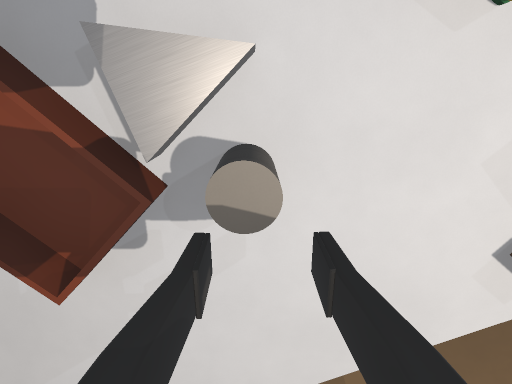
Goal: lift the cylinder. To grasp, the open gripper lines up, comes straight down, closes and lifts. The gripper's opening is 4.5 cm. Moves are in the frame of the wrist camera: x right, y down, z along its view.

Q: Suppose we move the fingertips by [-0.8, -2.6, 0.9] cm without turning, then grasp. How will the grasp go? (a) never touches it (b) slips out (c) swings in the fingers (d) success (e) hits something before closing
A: d
